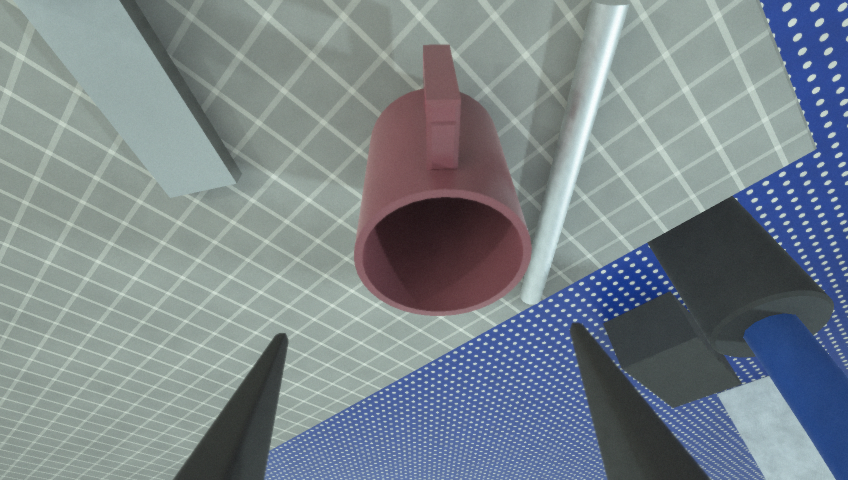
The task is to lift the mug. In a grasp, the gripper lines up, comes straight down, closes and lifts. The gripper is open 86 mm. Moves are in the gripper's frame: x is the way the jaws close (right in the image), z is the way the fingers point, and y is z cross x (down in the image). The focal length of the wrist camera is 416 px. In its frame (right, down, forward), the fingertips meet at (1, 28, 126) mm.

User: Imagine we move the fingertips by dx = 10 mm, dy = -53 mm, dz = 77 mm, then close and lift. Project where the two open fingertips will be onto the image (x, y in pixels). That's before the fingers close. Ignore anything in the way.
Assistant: (325, 66) and (567, 57)

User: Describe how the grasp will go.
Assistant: The fingers miss it, and close on air.
